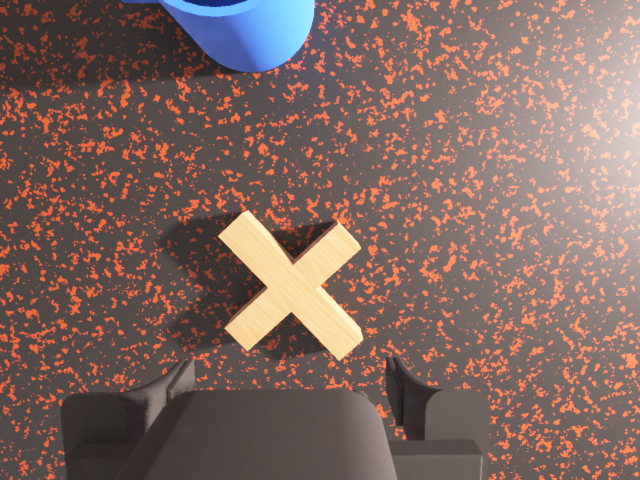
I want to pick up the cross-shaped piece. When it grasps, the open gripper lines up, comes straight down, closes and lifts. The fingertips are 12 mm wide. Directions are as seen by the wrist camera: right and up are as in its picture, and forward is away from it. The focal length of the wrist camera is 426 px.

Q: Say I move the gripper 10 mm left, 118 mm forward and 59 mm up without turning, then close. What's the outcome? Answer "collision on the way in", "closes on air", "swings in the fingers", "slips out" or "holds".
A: collision on the way in

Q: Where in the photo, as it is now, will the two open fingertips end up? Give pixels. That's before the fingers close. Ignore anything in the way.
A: [236, 213] and [338, 212]

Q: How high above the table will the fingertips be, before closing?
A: 16 mm

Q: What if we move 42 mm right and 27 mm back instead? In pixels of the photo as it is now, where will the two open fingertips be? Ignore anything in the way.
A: [328, 408] and [565, 405]

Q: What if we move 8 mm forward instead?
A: [202, 367] and [381, 365]
